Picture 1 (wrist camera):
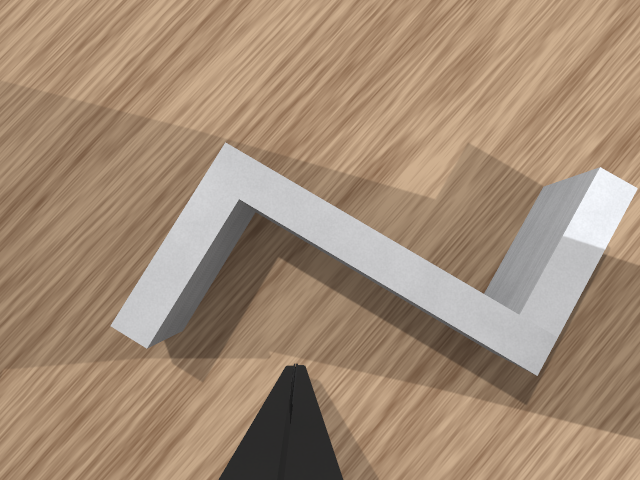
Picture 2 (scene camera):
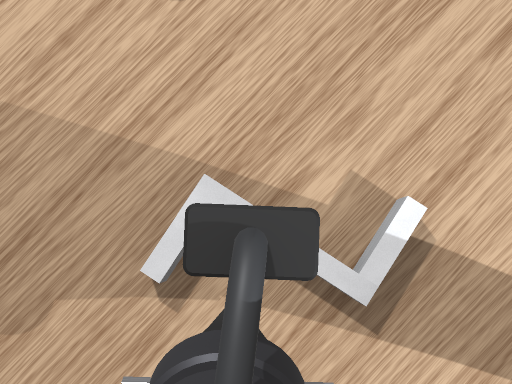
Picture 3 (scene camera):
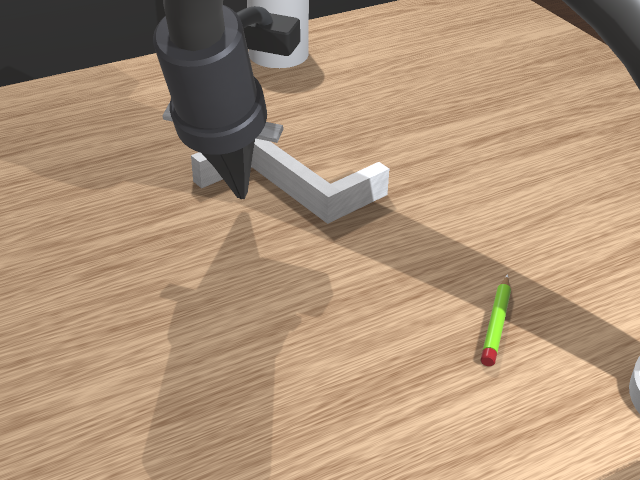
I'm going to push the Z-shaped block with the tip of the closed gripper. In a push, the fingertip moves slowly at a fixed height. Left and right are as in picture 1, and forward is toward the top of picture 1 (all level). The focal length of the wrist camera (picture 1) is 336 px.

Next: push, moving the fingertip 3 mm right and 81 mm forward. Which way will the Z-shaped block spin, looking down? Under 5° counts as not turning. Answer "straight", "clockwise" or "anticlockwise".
clockwise

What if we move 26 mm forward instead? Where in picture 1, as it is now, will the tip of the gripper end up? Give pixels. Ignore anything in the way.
(296, 304)

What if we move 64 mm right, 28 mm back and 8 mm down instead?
(452, 435)

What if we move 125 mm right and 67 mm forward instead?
(605, 202)

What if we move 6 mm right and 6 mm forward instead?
(310, 357)

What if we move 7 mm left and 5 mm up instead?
(275, 377)

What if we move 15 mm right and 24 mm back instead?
(333, 435)
